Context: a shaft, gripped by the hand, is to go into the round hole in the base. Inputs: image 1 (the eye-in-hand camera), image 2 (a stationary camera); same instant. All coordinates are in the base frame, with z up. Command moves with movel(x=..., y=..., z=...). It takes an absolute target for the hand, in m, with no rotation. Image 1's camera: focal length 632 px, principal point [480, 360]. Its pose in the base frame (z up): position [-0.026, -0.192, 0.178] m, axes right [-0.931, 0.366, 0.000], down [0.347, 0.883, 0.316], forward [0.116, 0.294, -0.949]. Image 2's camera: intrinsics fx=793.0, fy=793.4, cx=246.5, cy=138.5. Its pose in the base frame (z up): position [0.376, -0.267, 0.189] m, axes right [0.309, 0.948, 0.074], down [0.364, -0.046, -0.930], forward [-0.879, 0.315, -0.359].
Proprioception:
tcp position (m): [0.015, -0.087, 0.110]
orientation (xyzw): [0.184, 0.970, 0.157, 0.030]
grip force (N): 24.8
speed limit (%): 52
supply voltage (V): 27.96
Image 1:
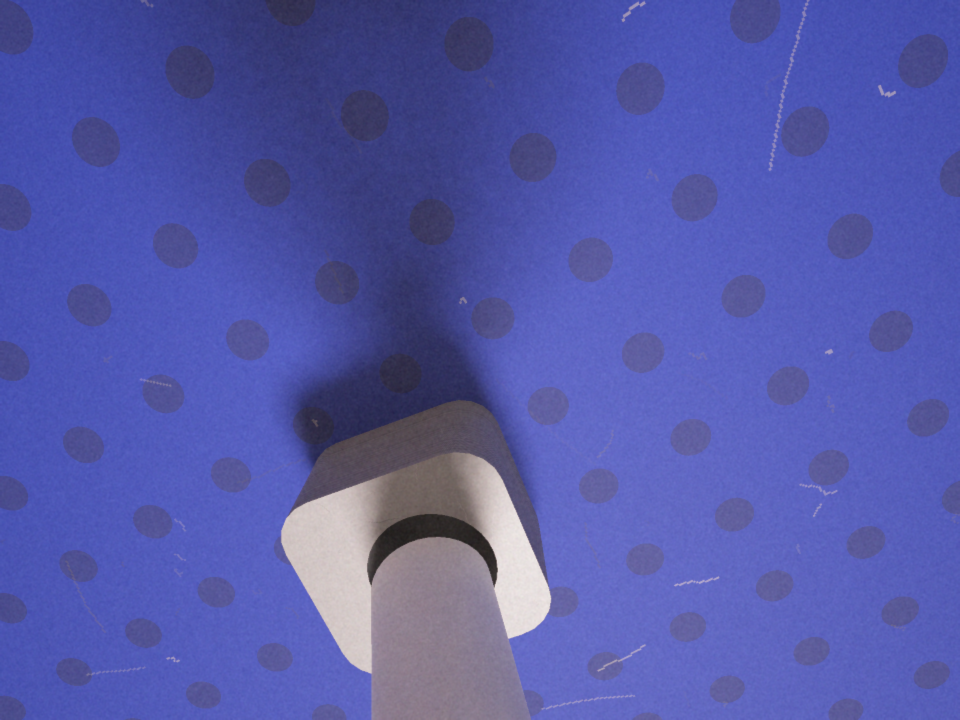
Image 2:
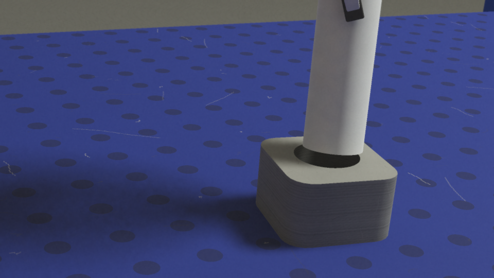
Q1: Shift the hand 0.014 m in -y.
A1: movel(x=0.015, y=-0.101, z=0.110)
